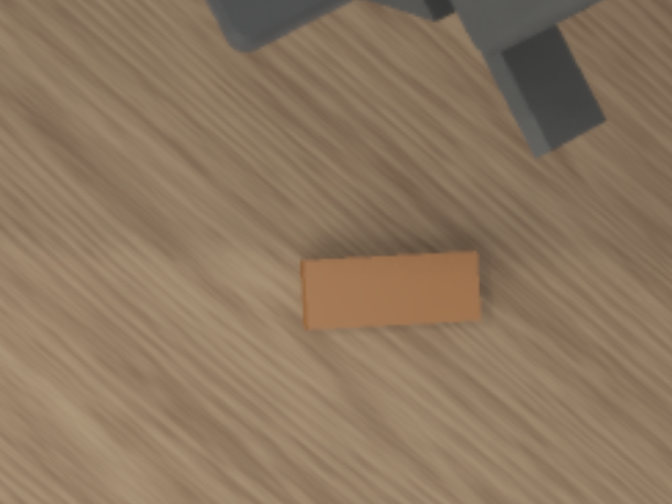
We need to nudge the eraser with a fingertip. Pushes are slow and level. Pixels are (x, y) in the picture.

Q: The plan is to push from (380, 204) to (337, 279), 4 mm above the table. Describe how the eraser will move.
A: It slides, and turns counterclockwise by about 15° (seen from above).
